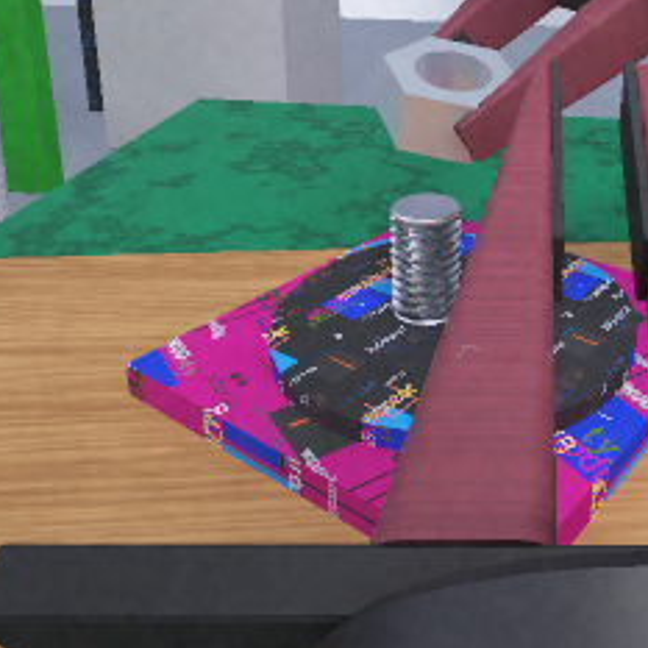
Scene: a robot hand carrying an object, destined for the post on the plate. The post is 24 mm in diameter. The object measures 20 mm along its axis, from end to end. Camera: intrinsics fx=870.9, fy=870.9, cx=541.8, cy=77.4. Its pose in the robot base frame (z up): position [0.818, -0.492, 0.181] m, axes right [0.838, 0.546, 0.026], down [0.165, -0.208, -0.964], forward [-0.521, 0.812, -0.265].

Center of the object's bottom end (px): [444, 124]
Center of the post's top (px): [425, 206]
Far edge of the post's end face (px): [425, 193]
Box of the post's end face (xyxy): [392, 193, 458, 220]
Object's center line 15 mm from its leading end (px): [450, 85]
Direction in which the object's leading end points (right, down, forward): [-0.19, 0.86, 0.48]
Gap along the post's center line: 29.2 mm
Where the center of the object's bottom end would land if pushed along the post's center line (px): [444, 208]
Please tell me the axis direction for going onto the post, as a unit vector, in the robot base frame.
[0.00, 0.00, -1.00]
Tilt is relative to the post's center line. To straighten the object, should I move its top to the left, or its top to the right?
Top to the left
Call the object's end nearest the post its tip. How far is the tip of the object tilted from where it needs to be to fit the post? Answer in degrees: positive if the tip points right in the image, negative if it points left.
-8°
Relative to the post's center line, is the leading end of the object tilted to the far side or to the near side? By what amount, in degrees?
15° to the far side
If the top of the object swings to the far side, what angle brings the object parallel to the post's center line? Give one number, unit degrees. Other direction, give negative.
15
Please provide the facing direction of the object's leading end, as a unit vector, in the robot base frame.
[-0.27, 0.11, -0.96]
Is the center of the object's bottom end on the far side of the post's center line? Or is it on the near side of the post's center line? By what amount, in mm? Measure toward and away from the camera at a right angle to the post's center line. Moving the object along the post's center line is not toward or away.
Hard to tell from this view: somewhere between 9.0 mm to the near side and 1.0 mm to the far side. I'd look again from closer, or from another side.
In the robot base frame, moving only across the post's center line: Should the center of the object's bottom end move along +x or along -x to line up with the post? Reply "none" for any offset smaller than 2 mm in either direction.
-x
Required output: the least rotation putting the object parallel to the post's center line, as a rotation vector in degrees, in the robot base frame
[-6, -16, 0]
